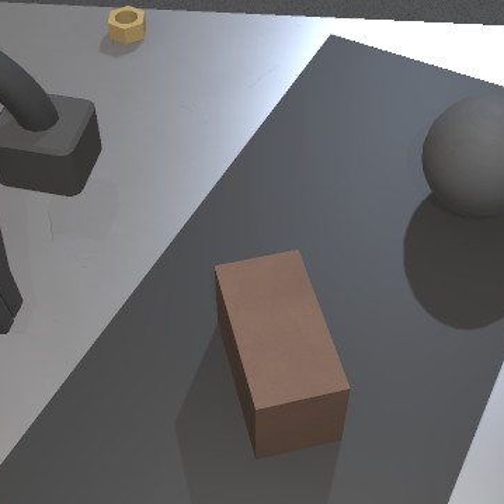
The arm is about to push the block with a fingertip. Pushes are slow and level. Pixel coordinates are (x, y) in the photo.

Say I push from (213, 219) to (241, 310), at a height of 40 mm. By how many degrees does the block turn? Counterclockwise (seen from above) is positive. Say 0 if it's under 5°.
17
